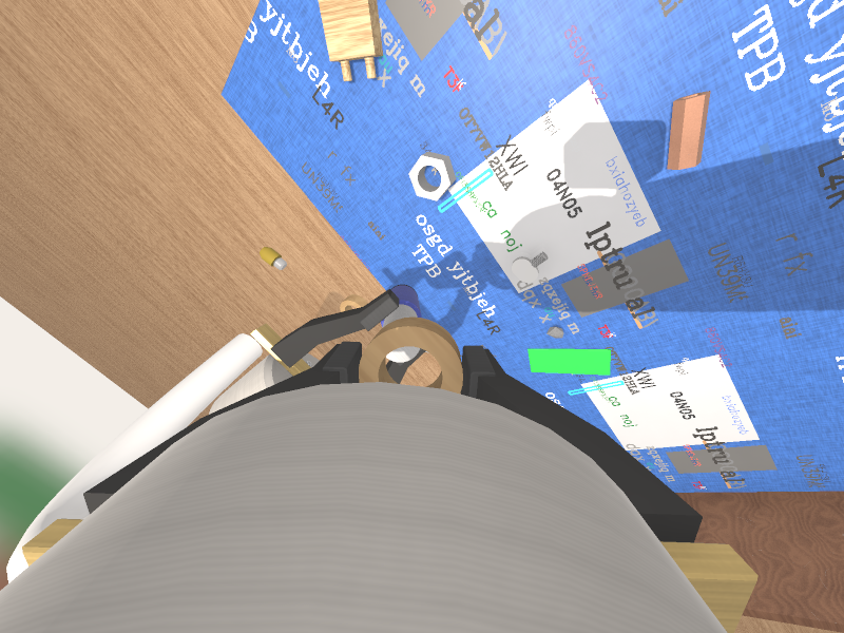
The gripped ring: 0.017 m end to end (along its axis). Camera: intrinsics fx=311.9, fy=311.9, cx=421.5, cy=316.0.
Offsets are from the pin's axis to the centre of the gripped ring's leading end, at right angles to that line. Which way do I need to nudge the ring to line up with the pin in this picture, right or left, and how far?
Left, 7.0 mm
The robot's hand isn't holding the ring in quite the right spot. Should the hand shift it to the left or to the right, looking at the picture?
It should shift it to the left.
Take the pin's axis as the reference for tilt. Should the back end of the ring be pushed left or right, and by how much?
Right, 7°
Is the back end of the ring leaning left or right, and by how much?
Left, 7°
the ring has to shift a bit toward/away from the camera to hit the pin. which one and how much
away, 1.8 mm
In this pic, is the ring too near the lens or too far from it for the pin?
Too near
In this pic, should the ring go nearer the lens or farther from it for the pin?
Farther
